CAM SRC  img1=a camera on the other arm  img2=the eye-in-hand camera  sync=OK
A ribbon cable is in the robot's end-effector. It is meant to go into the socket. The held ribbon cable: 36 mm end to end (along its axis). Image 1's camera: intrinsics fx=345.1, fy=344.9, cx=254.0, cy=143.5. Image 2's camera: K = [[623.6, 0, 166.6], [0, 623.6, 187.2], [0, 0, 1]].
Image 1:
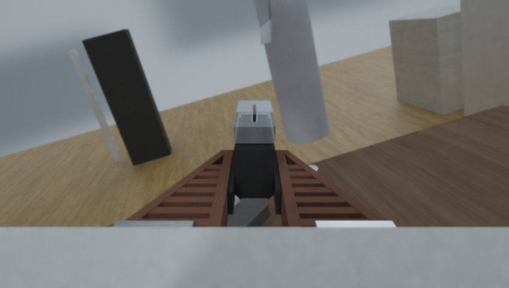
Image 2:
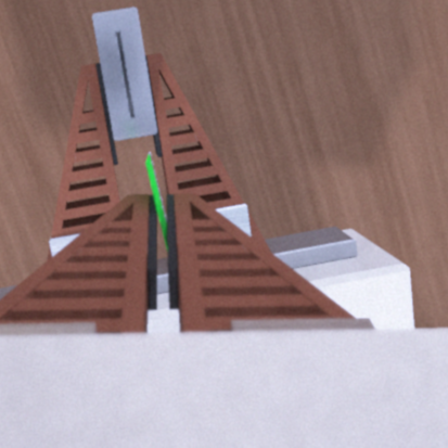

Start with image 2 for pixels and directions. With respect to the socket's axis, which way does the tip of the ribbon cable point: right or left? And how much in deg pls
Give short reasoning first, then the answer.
Tip at (160, 197)
30 mm back along its center line: (160, 216)
If it were straight, that would be at (174, 227)
The difference has a component of 13.8 px left
At about 5.15 px/mm, that's 13.8 / 5.15 = 2.7 mm
Its back end leans asin(2.7 / 30) = 5° that way, so its tip points right
=> 5° right
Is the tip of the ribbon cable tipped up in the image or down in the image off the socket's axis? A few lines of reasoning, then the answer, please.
Tip at (160, 197)
30 mm back along its center line: (160, 216)
If it were straight, that would be at (174, 227)
The difference has a component of 10.8 px up in the image
At about 5.03 px/mm, that's 10.8 / 5.03 = 2.1 mm
Its back end leans asin(2.1 / 30) = 4° that way, so its tip points down in the image
=> Down
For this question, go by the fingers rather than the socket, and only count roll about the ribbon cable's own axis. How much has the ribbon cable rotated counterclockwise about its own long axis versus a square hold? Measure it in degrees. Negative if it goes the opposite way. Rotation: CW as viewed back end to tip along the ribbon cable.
13
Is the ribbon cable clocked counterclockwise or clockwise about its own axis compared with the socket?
Counterclockwise
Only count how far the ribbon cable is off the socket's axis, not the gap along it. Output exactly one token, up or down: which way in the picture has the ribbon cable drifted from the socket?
down
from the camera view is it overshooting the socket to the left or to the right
to the right
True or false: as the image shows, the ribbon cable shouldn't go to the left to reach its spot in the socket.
False
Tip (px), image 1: (265, 43)
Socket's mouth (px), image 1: (254, 111)
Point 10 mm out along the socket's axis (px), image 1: (254, 81)
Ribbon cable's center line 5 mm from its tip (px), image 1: (264, 19)
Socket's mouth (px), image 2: (125, 75)
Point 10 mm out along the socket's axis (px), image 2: (126, 75)
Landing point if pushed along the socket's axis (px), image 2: (152, 180)
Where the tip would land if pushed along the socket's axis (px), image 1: (264, 141)
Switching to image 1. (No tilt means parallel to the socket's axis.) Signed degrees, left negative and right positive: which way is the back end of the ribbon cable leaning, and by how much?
-4°
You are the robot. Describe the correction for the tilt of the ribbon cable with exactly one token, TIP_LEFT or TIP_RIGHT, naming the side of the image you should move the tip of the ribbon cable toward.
TIP_LEFT
